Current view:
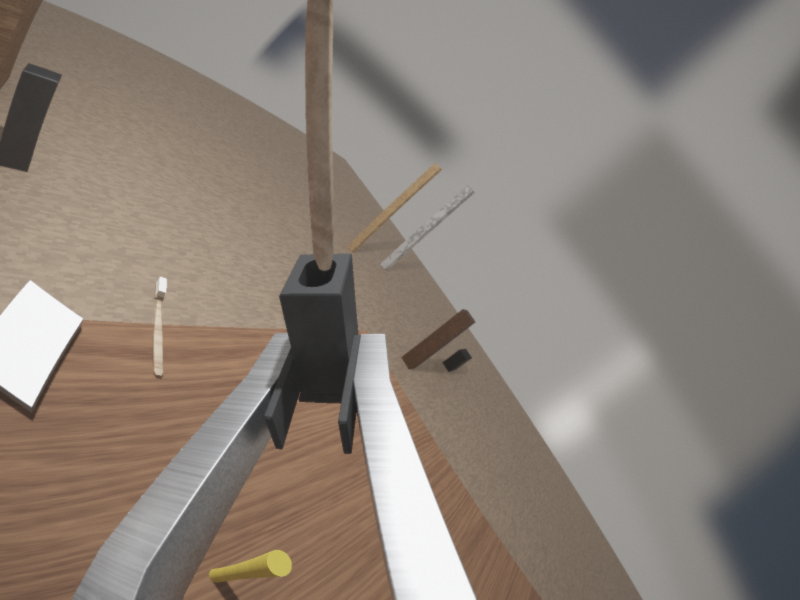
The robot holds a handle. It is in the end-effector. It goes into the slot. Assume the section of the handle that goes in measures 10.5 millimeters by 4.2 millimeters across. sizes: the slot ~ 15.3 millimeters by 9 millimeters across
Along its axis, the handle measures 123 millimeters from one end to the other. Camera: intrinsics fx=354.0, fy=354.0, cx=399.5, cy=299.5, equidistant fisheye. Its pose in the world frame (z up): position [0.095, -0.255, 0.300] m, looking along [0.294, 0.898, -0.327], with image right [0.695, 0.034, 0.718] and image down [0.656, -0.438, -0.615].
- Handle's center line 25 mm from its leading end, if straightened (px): [314, 148]

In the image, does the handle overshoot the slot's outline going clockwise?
No.

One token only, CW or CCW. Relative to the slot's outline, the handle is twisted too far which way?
CCW
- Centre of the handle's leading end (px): [325, 263]

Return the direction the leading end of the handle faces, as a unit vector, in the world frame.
[0.68, 0.14, -0.72]

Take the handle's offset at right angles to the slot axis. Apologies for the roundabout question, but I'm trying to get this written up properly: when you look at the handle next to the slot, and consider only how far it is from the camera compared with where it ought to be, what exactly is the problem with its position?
It's too close to the camera

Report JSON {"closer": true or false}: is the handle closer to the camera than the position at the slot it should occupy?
{"closer": true}

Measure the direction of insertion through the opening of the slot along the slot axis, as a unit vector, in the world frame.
[0.71, 0.14, -0.69]

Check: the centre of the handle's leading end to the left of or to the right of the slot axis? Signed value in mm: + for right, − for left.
+2

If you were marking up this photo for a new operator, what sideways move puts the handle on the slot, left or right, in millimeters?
Left, 2 mm
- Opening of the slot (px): [317, 271]
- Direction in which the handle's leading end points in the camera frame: [-0.04, 0.83, 0.56]

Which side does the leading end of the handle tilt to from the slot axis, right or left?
Left

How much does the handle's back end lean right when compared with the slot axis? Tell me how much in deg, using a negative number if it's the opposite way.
+2
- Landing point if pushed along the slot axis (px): [330, 299]
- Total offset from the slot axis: 14 mm
